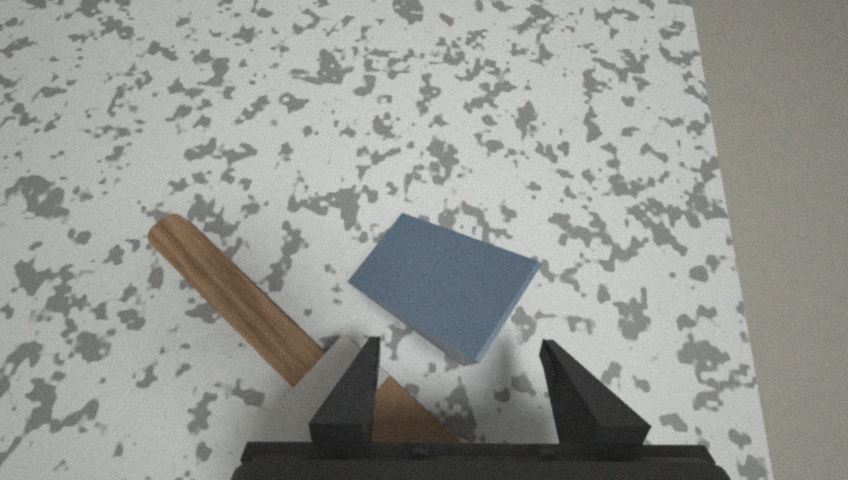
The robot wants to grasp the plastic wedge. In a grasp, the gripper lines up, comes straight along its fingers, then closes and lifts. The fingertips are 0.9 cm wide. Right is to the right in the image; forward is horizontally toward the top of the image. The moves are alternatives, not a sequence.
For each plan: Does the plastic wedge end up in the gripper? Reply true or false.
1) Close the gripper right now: false
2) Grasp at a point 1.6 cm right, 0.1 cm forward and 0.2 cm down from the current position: false
